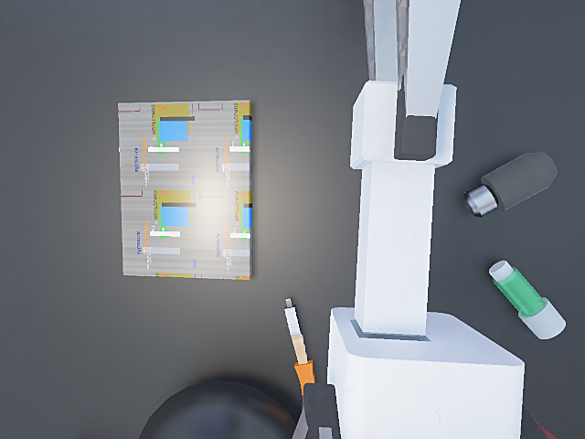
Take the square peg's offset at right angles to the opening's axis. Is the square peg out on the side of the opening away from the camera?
Yes
